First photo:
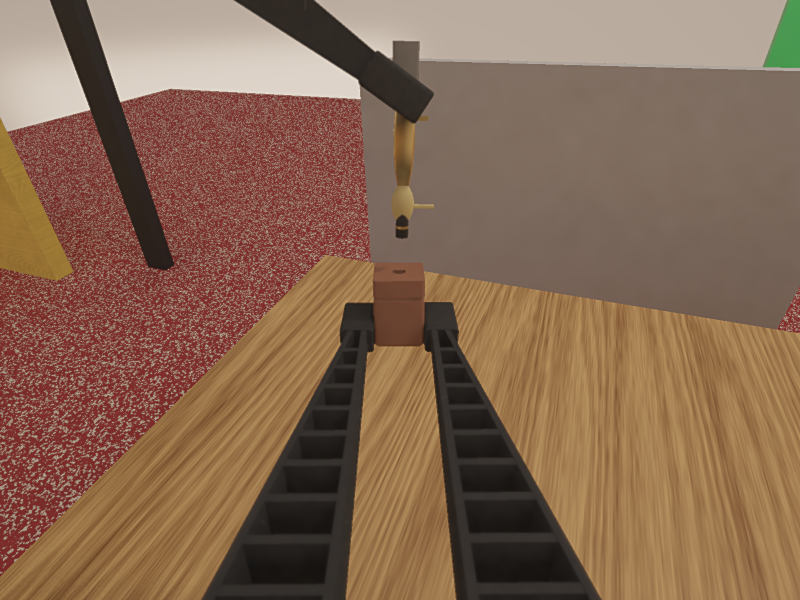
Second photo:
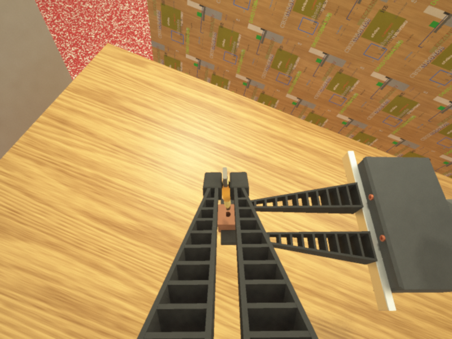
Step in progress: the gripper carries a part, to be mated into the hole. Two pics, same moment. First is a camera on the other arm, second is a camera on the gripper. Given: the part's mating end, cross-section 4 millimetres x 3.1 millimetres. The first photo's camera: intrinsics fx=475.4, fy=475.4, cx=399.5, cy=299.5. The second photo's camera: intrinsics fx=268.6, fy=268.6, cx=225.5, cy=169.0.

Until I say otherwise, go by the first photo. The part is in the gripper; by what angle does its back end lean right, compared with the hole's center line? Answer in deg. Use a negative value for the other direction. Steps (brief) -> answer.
Tip at (401, 237)
50 mm back along its center line: (405, 57)
If it were straight, that would be at (401, 57)
The difference has a component of 4.8 px right
At about 3.71 px/mm, that's 4.8 / 3.71 = 1.3 mm
Its back end leans asin(1.3 / 50) = 1° that way, so its tip points left
Final answer: 1
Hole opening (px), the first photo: (398, 271)
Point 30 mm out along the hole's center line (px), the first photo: (398, 176)
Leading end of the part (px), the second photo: (227, 207)
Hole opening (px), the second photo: (227, 214)
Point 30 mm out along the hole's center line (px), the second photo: (227, 200)
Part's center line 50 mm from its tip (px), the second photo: (225, 176)
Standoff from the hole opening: 11.5 mm
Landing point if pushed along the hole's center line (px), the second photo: (227, 213)
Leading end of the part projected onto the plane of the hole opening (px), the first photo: (401, 271)
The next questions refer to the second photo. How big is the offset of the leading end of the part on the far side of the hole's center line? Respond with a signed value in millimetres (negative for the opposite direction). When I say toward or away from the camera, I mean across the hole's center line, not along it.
1.0
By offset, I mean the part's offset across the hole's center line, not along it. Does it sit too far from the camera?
Yes.
